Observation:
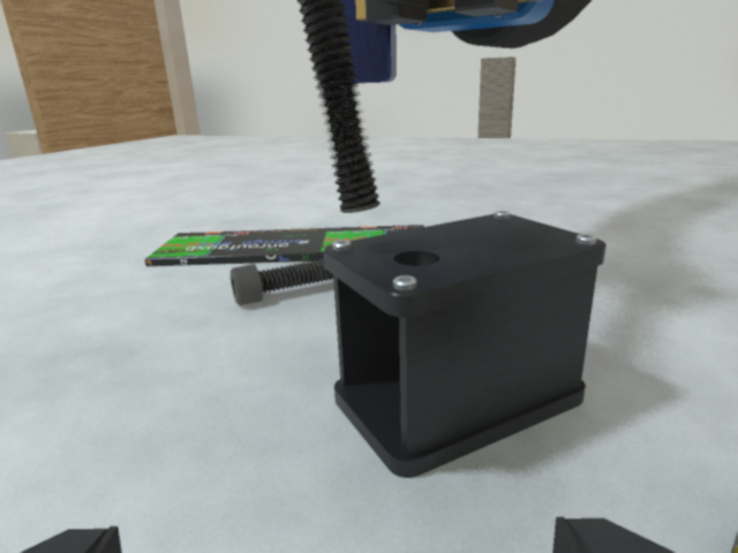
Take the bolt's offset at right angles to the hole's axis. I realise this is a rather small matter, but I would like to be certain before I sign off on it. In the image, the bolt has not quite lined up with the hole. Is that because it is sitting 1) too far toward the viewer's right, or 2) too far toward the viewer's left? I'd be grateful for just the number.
2
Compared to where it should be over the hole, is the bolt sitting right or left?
left
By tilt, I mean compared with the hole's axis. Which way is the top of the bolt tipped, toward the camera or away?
away
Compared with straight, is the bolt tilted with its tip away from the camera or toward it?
It's tilted with its tip toward the camera.
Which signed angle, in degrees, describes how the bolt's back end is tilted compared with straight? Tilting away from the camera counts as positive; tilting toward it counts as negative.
+3°
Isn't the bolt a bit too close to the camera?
No
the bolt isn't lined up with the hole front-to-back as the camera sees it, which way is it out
back, away from the camera
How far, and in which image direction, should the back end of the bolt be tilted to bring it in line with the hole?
8° to the right
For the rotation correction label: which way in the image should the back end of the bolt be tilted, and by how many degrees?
Right, 8°
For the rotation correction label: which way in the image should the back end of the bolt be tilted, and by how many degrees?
Right, 8°
